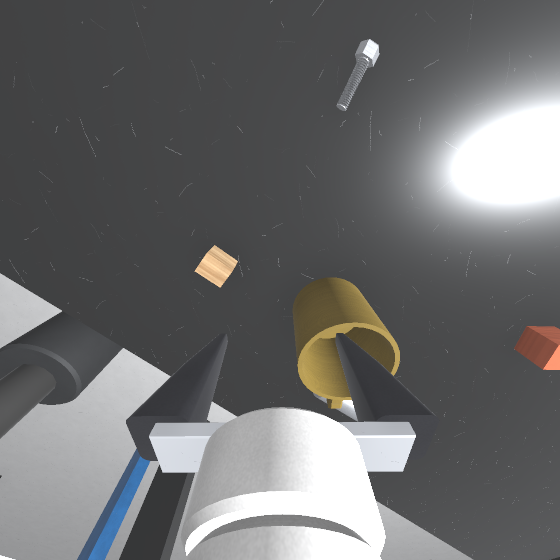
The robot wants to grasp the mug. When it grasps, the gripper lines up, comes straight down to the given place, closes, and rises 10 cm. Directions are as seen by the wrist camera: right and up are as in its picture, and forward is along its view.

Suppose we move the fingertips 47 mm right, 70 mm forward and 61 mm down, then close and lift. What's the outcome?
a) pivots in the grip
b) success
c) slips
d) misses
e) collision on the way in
b
